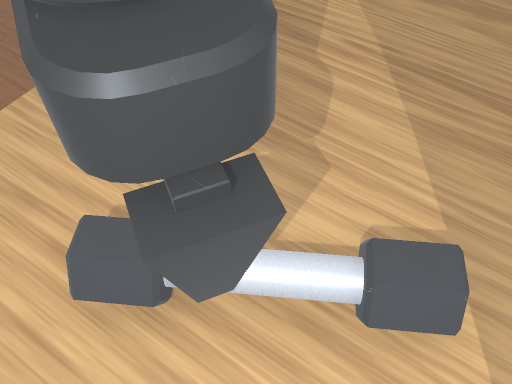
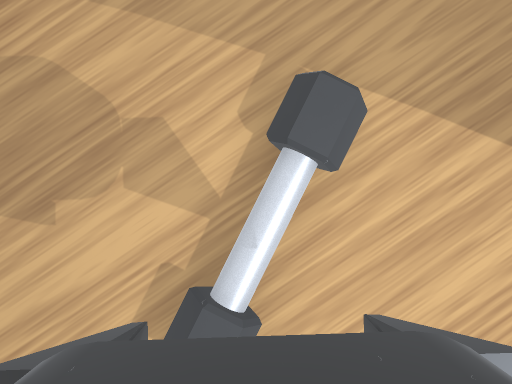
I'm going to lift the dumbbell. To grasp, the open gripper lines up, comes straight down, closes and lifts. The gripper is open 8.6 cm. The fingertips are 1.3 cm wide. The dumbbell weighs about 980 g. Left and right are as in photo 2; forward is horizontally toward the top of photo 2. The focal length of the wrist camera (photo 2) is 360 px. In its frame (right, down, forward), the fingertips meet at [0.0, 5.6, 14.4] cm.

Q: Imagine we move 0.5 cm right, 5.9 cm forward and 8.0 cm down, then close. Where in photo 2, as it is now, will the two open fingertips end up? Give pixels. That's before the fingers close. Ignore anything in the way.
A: [193, 191] and [331, 187]

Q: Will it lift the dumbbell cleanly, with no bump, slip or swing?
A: No

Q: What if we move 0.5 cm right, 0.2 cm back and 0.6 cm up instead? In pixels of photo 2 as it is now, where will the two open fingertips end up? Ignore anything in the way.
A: [157, 349] and [381, 341]

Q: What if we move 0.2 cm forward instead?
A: [148, 330] and [363, 323]
